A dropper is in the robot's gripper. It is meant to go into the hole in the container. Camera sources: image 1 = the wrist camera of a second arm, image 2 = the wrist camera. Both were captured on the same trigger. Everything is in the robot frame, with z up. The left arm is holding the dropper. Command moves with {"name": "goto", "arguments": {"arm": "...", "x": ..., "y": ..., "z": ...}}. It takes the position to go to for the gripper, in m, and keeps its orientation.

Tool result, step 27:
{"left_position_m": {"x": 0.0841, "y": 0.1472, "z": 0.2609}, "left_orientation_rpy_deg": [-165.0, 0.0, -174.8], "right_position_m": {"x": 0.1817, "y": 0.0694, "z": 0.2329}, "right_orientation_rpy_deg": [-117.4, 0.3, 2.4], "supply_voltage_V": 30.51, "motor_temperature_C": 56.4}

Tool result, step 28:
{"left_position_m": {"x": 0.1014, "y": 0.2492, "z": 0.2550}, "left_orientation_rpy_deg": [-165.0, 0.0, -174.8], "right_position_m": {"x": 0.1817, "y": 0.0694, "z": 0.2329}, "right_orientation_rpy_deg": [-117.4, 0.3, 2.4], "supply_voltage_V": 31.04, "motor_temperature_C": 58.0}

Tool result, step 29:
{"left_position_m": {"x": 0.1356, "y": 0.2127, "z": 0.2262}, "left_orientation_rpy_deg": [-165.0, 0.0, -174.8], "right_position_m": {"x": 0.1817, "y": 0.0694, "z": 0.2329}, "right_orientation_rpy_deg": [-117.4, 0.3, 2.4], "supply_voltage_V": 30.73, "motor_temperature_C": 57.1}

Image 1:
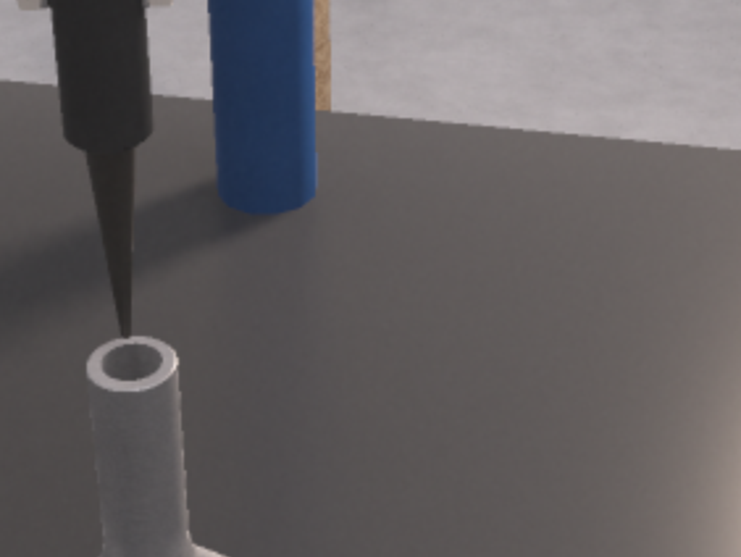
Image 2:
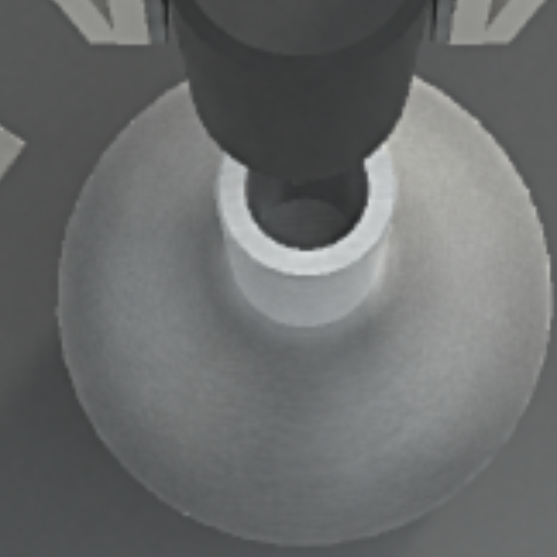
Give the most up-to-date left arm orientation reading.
[-165.0, 0.0, -174.8]
